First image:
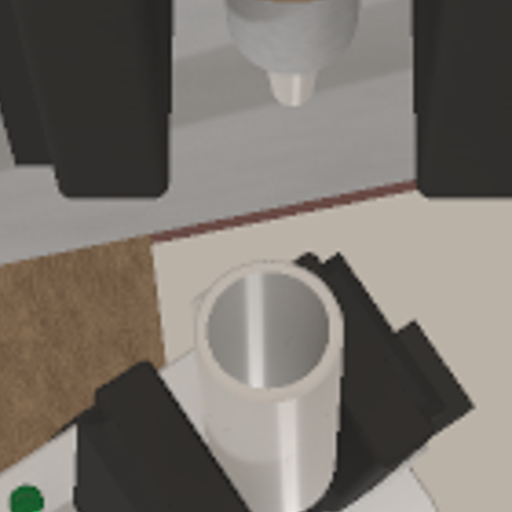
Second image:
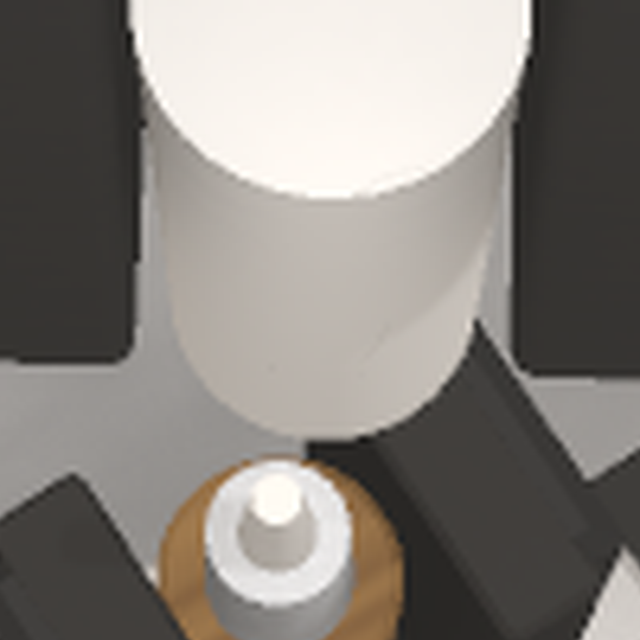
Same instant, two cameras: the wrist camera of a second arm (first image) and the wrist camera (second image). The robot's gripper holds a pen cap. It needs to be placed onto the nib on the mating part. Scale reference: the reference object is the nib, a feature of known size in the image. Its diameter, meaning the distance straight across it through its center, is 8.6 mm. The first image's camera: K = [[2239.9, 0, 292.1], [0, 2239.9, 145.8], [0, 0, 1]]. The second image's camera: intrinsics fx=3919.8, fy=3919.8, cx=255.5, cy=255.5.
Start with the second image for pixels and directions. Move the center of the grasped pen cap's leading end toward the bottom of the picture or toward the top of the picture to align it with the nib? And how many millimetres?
Down, 0.3 mm

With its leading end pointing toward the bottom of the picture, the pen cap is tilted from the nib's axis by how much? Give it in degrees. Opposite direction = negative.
0

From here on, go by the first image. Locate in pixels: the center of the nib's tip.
[292, 87]

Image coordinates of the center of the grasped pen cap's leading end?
[268, 329]

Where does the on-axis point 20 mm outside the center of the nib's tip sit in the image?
[292, 207]

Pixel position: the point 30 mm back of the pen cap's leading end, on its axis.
[271, 434]

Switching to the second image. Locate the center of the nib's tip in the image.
[277, 499]

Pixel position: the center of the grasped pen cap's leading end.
[324, 290]

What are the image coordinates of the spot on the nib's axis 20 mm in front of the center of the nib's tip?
[274, 420]

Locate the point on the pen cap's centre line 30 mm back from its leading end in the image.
[329, 75]

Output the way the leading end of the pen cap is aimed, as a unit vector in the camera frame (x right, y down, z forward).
[0.01, 0.24, 0.97]

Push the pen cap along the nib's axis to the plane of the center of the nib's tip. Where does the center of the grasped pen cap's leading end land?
[318, 492]

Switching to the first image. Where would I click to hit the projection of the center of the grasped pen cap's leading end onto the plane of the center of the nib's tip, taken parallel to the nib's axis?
[261, 99]

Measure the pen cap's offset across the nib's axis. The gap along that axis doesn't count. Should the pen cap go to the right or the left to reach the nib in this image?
The right

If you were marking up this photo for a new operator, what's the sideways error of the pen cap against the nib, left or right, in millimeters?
Left, 2.0 mm
